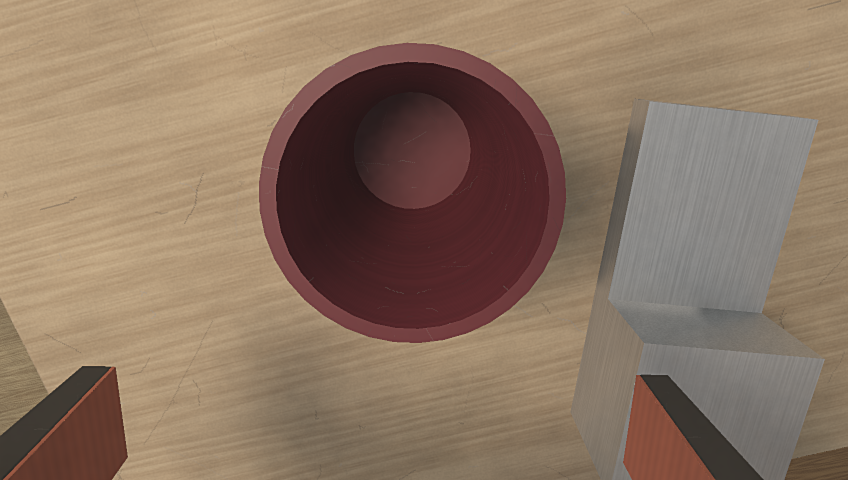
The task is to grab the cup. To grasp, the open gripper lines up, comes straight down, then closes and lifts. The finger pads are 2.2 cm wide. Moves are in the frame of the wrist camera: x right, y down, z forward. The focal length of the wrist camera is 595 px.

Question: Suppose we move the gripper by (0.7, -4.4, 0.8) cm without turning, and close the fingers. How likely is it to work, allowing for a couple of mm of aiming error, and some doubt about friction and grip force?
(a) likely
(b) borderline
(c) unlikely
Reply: a

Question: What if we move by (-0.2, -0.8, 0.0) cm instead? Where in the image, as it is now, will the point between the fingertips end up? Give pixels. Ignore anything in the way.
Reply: (368, 379)

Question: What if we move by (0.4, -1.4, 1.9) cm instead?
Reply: (402, 337)
